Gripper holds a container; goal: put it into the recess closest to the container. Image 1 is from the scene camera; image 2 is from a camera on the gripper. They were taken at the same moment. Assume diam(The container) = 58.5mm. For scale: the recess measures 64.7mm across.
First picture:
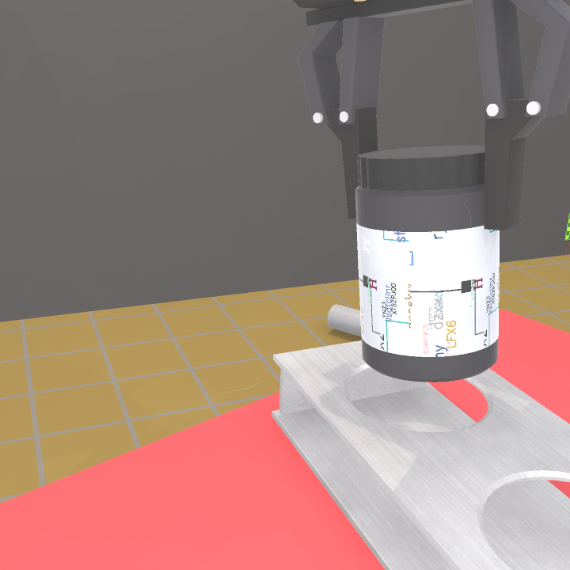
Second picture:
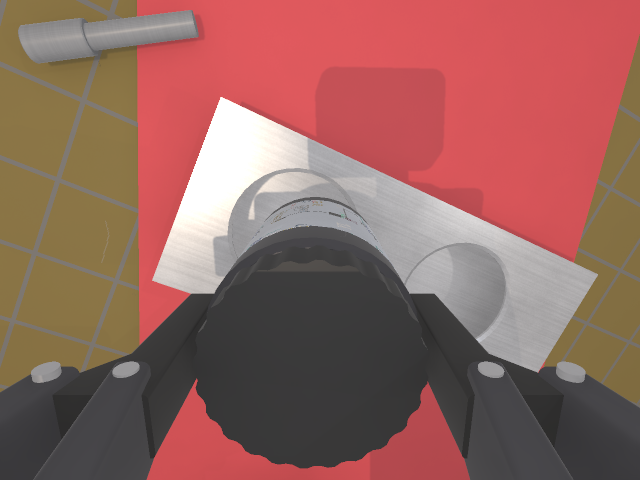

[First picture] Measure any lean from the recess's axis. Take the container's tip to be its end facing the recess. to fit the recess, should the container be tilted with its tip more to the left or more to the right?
left

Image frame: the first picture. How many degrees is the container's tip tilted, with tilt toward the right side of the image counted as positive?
7°

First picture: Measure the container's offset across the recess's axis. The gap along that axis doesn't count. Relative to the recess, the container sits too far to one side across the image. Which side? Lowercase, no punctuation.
right

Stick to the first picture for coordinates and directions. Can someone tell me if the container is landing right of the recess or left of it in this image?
It's landing right of it.

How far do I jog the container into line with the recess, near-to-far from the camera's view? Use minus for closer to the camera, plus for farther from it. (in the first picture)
+8.7 mm

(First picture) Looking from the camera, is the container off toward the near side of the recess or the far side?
Near side

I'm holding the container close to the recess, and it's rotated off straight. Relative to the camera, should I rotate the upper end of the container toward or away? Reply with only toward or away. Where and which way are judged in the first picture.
toward

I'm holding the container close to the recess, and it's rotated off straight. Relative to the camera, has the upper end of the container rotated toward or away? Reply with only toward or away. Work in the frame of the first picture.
away
